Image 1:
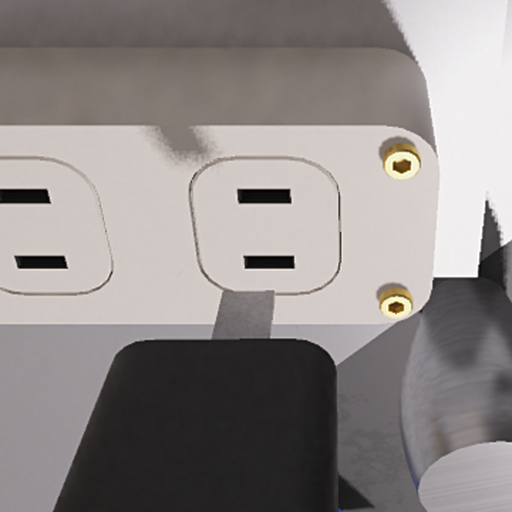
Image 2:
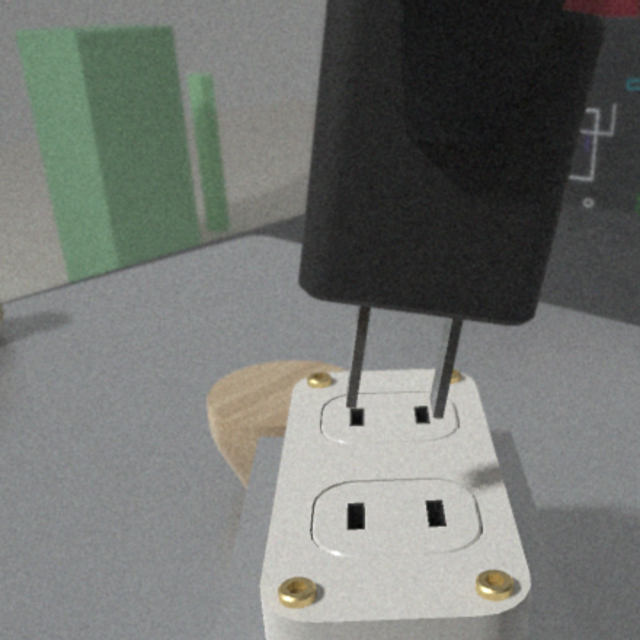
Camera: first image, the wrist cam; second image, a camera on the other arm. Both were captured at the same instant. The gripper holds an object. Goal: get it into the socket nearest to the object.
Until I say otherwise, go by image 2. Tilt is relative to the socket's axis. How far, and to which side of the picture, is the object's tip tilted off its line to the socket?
10° to the left

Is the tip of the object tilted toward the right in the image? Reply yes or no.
no
